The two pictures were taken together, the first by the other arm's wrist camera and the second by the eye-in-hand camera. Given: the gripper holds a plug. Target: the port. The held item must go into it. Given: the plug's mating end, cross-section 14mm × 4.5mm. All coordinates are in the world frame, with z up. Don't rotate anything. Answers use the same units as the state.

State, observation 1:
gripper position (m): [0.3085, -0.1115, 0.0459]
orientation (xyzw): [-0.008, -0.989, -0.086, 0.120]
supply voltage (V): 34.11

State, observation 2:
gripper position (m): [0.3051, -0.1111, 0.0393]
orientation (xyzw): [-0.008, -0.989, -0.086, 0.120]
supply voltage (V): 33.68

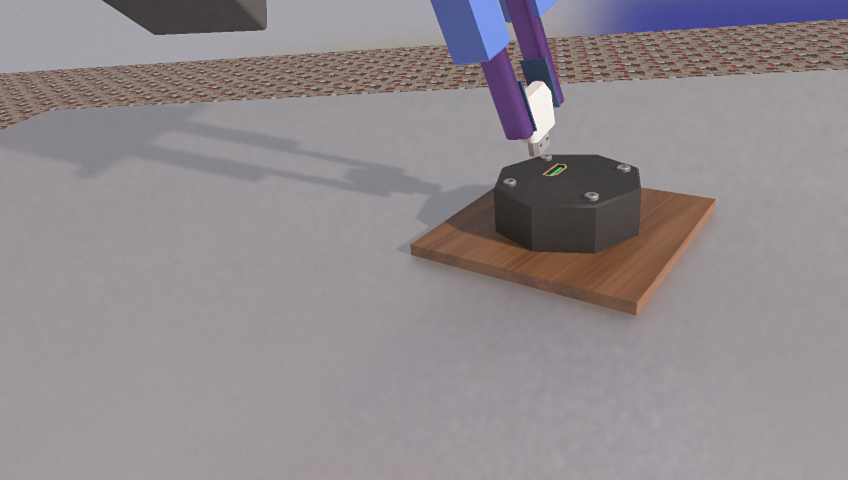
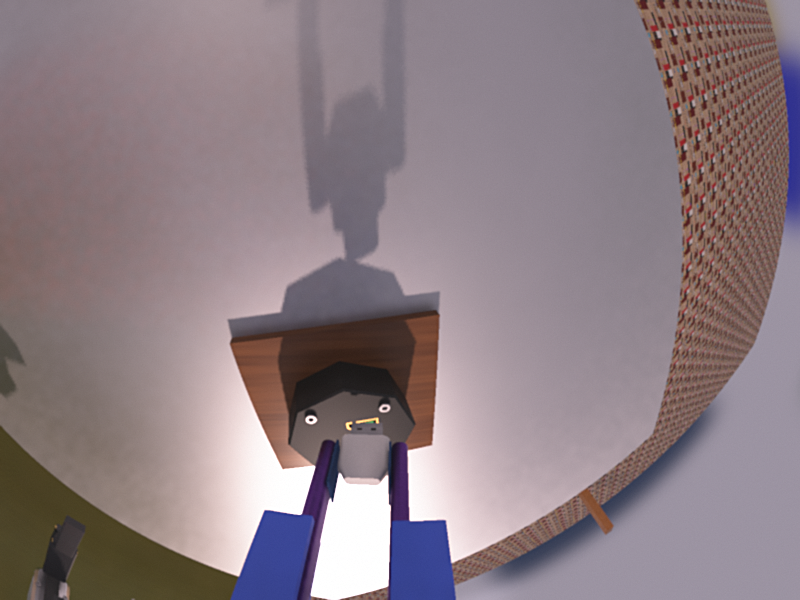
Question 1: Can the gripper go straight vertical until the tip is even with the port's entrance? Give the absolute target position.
[0.3051, -0.1111, 0.0308]
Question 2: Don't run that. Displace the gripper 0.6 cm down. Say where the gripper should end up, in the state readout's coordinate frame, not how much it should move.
[0.3051, -0.1111, 0.0333]
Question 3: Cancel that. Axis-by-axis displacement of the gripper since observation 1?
[-0.0034, 0.0004, -0.0066]
